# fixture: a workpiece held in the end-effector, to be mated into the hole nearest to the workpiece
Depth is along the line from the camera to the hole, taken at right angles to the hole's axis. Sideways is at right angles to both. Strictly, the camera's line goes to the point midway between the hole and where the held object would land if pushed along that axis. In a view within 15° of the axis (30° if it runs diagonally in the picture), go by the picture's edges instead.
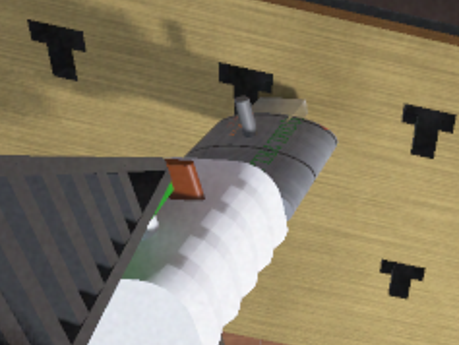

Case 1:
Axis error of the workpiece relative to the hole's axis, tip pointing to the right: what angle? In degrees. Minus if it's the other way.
2.3

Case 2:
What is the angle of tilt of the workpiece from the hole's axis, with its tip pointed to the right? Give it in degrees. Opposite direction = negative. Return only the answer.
2.3

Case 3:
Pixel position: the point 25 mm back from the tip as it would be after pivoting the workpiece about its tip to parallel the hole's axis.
x=253, y=171

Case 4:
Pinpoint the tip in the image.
x=288, y=119

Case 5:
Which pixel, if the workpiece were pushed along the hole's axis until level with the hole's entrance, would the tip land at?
x=291, y=115

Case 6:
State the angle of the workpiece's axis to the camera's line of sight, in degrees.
34.6

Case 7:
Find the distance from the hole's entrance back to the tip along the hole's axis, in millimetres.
2.4

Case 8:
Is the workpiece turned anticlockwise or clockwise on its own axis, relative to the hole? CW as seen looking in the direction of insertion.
Anticlockwise

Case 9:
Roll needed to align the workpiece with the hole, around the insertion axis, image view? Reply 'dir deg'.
cw 12.2

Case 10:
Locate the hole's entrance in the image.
x=246, y=93

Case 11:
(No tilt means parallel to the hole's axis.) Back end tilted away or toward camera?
away

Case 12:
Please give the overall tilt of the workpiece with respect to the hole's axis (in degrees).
4.8
